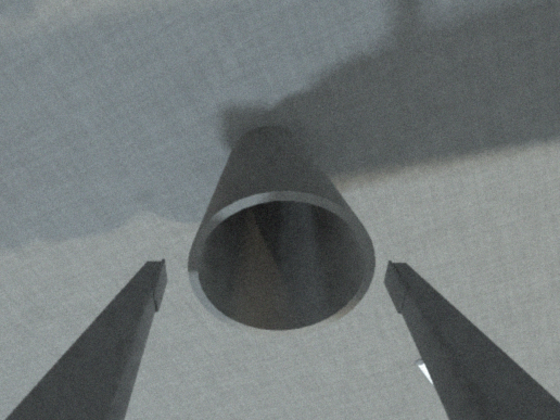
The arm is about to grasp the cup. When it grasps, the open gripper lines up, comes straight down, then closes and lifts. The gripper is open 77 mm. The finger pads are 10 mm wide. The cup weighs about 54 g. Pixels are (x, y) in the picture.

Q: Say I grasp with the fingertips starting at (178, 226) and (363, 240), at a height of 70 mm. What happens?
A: It's held firmly, and lifts cleanly.
